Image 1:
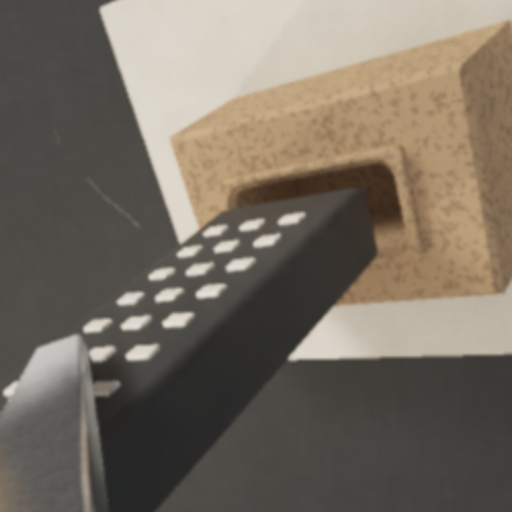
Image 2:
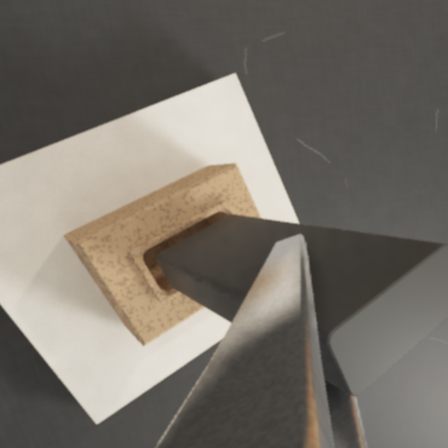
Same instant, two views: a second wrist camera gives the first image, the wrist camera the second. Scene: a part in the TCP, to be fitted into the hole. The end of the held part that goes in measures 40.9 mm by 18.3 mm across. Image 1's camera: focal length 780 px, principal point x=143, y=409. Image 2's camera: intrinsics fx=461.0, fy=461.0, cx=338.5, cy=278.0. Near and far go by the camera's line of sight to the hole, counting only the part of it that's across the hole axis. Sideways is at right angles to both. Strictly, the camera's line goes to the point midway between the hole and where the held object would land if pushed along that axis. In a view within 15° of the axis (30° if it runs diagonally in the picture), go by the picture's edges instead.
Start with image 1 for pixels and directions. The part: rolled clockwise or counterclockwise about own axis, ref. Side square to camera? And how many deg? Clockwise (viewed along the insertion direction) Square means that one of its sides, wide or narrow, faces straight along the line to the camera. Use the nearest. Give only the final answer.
Clockwise, 31°
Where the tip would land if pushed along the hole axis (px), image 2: x=198, y=248
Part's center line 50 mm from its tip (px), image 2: x=254, y=267
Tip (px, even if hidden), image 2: x=205, y=250
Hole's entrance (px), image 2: x=195, y=250
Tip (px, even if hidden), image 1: x=294, y=234
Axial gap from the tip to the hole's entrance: 8 mm
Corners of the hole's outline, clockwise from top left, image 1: x=229, y=193, x=388, y=162, x=406, y=249, x=251, y=267
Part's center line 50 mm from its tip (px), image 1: x=192, y=329
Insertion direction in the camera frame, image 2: [-0.59, -0.16, 0.79]

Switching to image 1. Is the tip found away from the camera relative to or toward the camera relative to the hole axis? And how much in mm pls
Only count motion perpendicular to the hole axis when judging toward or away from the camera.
Away, 1 mm

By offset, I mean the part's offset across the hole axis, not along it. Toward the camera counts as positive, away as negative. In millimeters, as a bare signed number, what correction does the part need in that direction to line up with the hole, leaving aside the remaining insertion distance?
1
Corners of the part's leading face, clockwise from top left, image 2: x=154, y=256, x=233, y=213, x=249, y=245, x=174, y=290
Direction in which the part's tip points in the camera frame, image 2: [-0.59, -0.17, 0.79]

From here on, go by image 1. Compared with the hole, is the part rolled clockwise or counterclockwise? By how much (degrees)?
0°

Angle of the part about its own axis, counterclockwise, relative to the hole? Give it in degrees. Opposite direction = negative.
0
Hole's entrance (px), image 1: x=313, y=219
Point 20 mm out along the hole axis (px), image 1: x=279, y=252
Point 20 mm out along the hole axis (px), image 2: x=212, y=256
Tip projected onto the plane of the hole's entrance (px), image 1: x=308, y=221

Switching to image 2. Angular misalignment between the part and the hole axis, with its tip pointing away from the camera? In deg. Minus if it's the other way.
0
